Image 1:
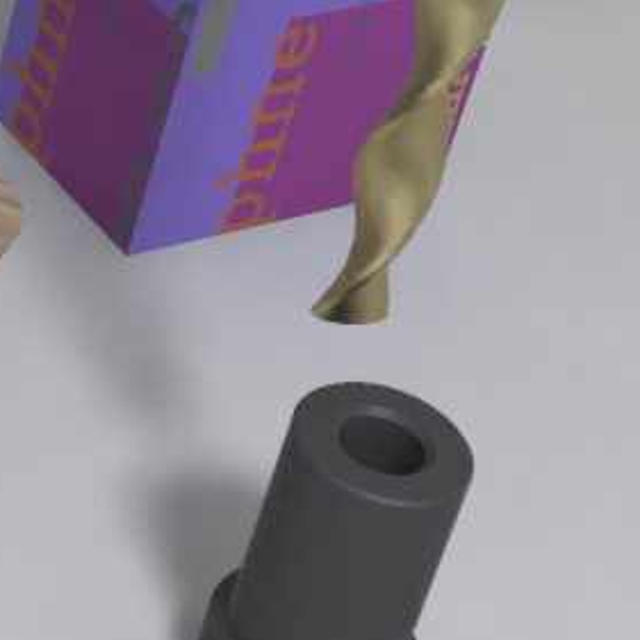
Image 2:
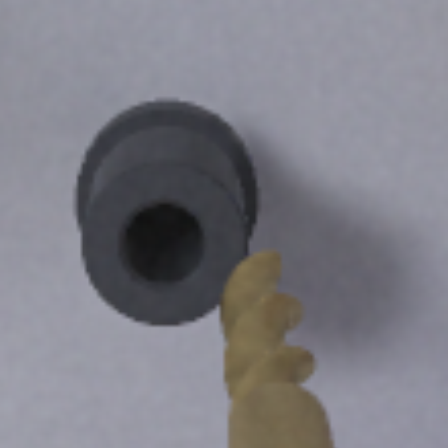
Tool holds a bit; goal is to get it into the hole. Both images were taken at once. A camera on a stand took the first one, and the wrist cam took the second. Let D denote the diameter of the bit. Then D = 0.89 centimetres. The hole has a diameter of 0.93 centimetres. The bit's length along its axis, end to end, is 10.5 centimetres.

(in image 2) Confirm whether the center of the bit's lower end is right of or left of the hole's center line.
Right
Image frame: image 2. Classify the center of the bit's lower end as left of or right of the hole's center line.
Right
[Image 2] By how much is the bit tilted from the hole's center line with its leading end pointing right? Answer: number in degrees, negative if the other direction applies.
0
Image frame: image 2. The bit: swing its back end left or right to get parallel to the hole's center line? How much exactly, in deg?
0°
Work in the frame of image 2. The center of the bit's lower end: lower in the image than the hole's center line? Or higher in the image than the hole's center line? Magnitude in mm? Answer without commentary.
Lower, 2.8 mm
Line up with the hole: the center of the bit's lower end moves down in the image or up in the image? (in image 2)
Up
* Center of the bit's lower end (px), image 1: [349, 312]
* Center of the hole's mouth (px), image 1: [383, 440]
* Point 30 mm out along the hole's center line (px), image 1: [467, 206]
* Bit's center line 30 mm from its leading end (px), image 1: [430, 74]
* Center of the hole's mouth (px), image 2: [164, 245]
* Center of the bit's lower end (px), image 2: [257, 285]
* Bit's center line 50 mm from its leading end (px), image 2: [274, 404]
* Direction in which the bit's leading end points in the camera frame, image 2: [0.03, -0.34, 0.94]
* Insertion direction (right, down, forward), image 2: [0.03, -0.34, 0.94]
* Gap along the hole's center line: 8.1 mm
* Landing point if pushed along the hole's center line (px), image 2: [255, 270]
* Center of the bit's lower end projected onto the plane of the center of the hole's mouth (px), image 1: [328, 372]
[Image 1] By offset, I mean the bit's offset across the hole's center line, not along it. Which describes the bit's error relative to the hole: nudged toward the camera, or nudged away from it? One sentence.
It's nudged away from the camera.
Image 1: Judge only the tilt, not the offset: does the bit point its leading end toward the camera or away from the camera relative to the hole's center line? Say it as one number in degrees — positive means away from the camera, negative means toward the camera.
0
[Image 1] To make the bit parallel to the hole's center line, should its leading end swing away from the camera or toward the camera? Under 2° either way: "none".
none
